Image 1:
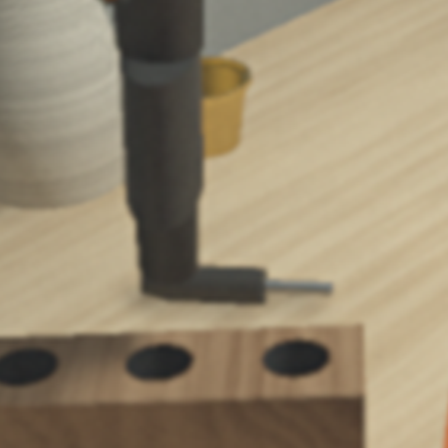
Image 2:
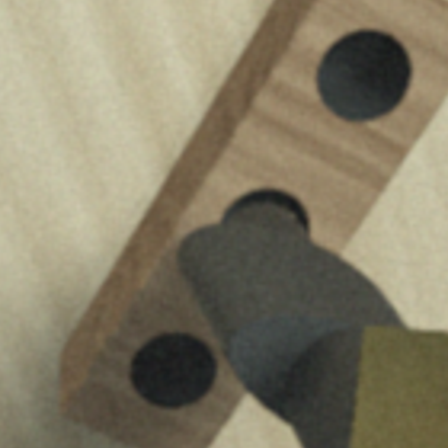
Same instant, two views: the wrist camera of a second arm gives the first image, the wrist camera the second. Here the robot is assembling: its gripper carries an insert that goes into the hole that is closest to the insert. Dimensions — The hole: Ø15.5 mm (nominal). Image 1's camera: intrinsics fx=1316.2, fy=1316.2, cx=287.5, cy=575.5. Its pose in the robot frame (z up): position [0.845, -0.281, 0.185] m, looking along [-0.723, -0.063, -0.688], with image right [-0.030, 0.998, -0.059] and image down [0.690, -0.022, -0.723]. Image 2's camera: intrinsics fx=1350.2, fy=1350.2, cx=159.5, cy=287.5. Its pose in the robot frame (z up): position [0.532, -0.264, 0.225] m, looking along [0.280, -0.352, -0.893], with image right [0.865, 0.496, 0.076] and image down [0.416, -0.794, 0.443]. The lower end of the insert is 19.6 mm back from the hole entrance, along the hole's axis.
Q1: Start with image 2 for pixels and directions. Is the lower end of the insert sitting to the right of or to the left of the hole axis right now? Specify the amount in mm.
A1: Left, 1.5 mm
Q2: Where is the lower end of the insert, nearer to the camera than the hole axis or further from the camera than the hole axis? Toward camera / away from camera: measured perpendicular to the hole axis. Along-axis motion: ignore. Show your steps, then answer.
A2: Image 2: tip at x=259, y=244, hole at x=264, y=230
Image 1: tip at x=168, y=266, hole at x=159, y=362
Let g be the gap along the axis, d the offset away from image 2's camera, and s the offset to the right in image 2
s ≈ -1.5 mm
In image 2 it looks 1.6 mm out along the axis: 0.43 g + 0.9 d + 0.01 s = 1.6
In image 1 it looks 19.6 mm out along the axis: 0.83 g - 0.35 d - 0.43 s = 19.6
Solving: g = 19.6 mm, d = -7.6 mm
=> Nearer
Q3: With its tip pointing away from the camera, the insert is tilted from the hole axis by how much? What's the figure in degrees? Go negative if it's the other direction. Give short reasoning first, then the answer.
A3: If it were straight, the insert would be seen about 26° from end-on
It's seen about 25° from end-on
Its back end leans 26 - 25 = 1° nearer to the camera, so its tip points further from the camera
=> +1
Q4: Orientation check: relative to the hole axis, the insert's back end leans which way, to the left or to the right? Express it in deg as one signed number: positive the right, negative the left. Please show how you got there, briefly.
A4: Tip at x=259, y=244
30 mm back along its center line: x=311, y=326
If it were straight, that would be at x=291, y=339
The difference has a component of 22.8 px to the right
At about 7.72 px/mm, that's 22.8 / 7.72 = 3.0 mm
Its back end leans asin(3.0 / 30) = 6° that way, so its tip points to the left
=> +6
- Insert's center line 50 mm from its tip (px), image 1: x=159, y=34
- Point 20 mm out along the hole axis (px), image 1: x=147, y=282
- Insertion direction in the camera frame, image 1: [0.06, 0.72, 0.69]
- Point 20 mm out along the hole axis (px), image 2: x=283, y=284
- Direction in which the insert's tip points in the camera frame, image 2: [-0.16, -0.39, 0.91]
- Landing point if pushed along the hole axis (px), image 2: x=242, y=194
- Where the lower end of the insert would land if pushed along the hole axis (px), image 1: x=179, y=344
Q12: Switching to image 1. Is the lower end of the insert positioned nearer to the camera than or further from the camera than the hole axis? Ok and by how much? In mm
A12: Further, 5.9 mm
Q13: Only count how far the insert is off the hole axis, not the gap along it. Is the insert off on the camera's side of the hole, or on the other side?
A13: the other side
